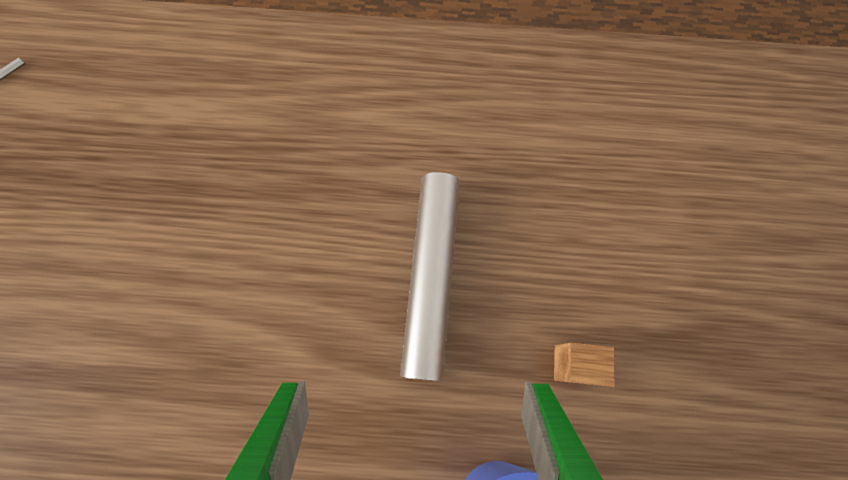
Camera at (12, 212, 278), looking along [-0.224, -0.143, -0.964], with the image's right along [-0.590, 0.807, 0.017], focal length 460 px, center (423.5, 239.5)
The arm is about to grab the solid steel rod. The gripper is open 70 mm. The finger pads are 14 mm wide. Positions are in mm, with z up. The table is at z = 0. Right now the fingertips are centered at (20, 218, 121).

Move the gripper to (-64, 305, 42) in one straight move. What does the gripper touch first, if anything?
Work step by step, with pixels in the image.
Path of the gripper's tip: (415, 397) to (653, 352)
Height above the table: 121 mm to 42 mm
Nothing is in the way.
Answer: Nothing

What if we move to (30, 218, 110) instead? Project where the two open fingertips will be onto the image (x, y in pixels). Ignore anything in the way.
(297, 418) and (501, 419)

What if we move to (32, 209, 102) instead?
(278, 406) and (471, 406)

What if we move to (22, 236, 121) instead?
(347, 435) and (566, 435)

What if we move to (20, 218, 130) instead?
(300, 399) and (529, 400)
